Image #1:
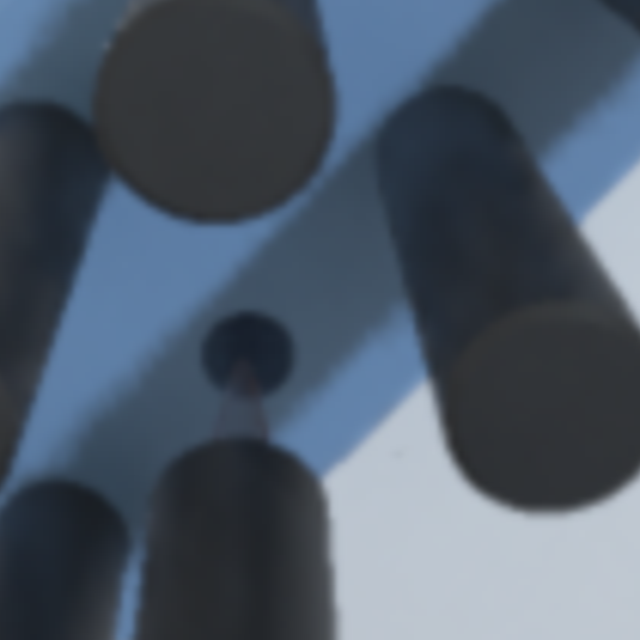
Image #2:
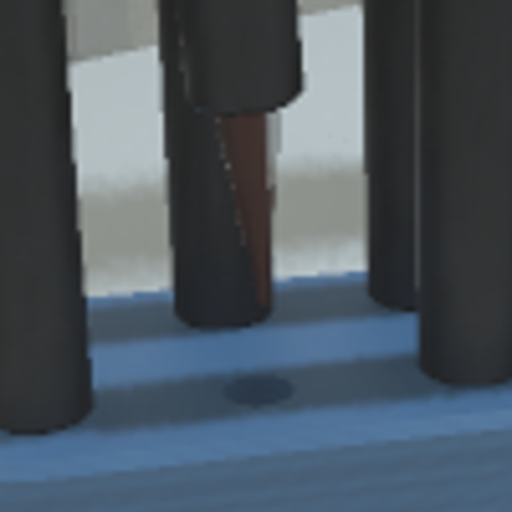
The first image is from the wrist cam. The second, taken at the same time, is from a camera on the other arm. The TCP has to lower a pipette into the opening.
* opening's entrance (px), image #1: (248, 356)
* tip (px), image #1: (243, 370)
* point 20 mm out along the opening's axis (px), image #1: (247, 421)
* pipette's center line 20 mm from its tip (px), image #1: (240, 456)
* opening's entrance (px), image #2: (258, 390)
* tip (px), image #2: (264, 304)
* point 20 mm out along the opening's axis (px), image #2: (253, 259)
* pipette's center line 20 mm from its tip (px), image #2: (252, 172)
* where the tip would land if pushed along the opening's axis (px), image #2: (267, 383)
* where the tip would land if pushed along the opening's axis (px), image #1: (244, 332)

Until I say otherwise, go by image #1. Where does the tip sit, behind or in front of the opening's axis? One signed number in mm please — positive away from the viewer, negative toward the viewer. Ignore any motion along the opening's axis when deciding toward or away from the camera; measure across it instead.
-2.8

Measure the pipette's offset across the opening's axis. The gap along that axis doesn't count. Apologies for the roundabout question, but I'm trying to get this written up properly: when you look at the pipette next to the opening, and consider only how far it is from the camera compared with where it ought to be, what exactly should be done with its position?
Move it farther from the camera

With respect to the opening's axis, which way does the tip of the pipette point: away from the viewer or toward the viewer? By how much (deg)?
5 deg toward
